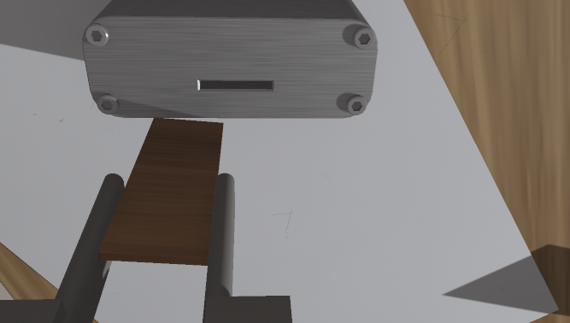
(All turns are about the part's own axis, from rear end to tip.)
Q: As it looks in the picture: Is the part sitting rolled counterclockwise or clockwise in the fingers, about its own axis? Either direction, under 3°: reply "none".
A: clockwise

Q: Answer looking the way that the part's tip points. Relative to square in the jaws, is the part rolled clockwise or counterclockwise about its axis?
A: clockwise

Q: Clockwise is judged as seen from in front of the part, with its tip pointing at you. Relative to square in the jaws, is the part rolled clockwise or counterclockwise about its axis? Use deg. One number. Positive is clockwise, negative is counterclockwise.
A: -5
